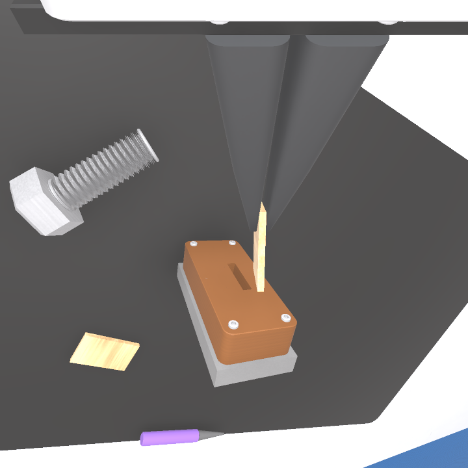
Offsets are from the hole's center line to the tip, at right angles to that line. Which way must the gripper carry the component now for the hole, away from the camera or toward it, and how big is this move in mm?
Away from the camera, 13.9 mm.
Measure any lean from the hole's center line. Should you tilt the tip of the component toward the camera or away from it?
away
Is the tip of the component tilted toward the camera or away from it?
toward
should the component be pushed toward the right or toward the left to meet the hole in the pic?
toward the left
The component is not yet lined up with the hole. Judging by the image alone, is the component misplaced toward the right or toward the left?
Toward the right
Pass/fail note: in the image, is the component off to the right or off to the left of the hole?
Off to the right
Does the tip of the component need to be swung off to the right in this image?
No.
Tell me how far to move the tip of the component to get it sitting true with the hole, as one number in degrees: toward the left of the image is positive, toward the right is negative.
10°
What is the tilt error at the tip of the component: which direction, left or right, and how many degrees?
Right, 10°
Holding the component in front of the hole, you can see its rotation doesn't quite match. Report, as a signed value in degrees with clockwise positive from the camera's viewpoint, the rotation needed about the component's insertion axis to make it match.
-19 degrees
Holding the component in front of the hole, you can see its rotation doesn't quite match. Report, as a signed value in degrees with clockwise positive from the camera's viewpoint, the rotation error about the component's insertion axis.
+19 degrees
